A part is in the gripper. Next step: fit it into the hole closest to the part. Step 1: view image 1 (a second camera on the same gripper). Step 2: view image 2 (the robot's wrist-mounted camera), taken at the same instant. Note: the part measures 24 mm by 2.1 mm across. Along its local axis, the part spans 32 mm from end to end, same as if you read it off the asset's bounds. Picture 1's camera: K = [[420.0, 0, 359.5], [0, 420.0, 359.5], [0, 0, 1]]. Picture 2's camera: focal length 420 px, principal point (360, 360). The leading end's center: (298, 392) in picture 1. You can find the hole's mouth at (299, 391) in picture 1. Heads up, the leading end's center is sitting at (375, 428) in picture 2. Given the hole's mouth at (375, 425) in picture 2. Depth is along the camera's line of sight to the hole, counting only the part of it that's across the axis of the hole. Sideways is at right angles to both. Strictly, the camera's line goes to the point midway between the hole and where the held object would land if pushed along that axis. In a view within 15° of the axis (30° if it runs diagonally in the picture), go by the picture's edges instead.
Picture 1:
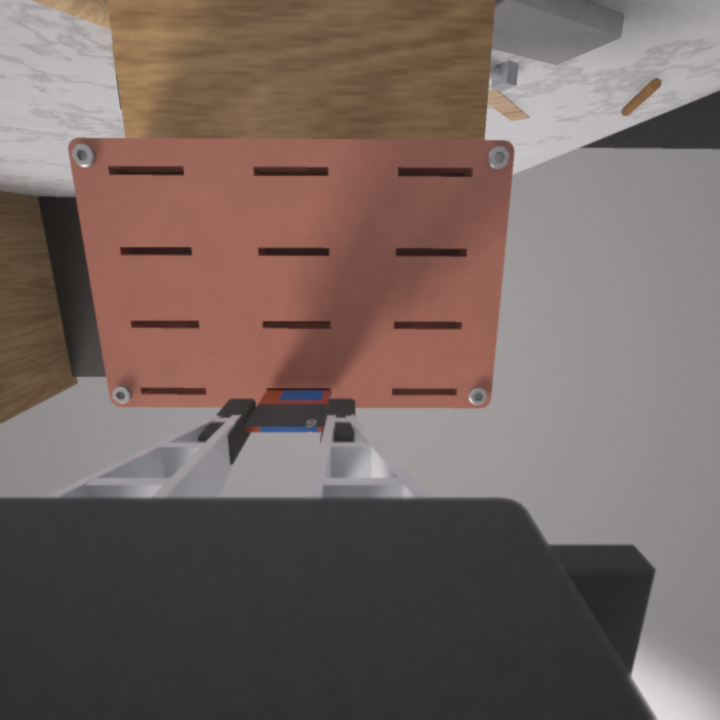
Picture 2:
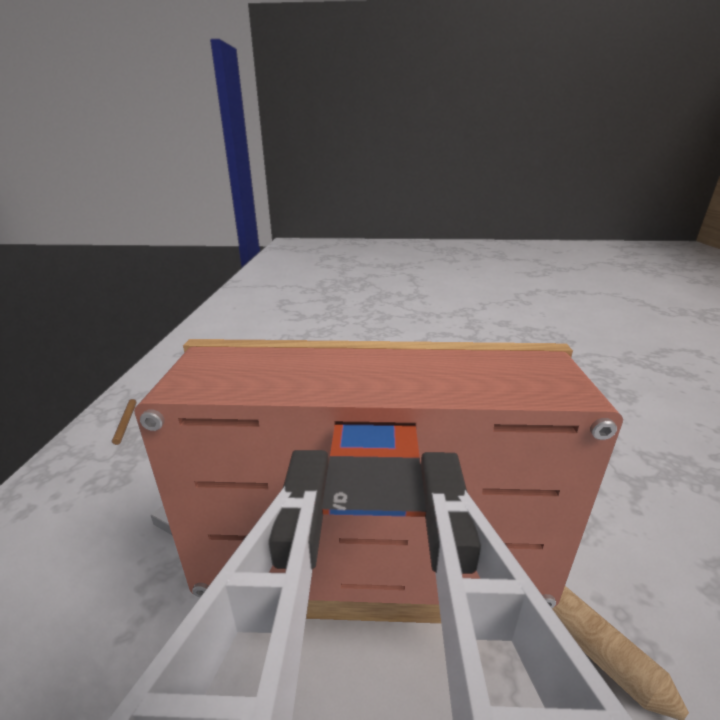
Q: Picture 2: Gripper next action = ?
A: It's lined up and straight, so push it straight in.
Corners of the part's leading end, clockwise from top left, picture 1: (266, 390), (330, 390), (330, 395), (266, 395)
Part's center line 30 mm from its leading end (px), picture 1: (285, 426)
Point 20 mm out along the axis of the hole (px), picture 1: (290, 412)
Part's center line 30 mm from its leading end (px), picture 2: (373, 506)
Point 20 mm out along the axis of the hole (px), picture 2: (374, 472)
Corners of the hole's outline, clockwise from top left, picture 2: (333, 421), (416, 422), (416, 430), (334, 428)
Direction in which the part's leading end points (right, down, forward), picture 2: [0.04, -0.47, 0.88]
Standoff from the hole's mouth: 1.3 mm
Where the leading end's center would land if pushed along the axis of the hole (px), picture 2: (375, 425)
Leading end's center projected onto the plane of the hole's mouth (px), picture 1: (299, 391)
